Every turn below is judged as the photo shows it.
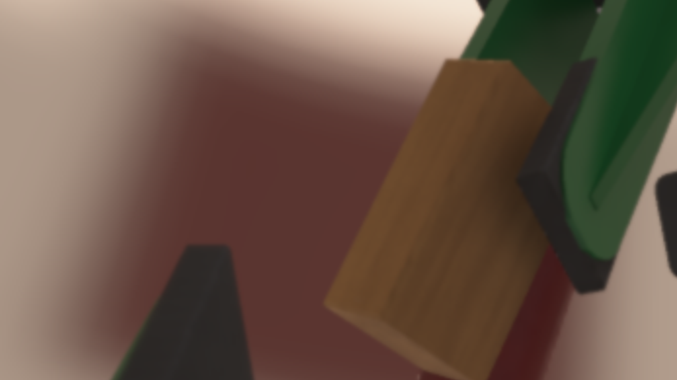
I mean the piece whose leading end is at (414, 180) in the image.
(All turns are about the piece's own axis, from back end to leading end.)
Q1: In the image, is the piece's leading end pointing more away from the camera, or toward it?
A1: toward
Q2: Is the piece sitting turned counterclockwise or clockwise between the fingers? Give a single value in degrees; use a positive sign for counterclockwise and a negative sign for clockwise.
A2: -22
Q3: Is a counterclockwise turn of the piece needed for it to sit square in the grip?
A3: yes
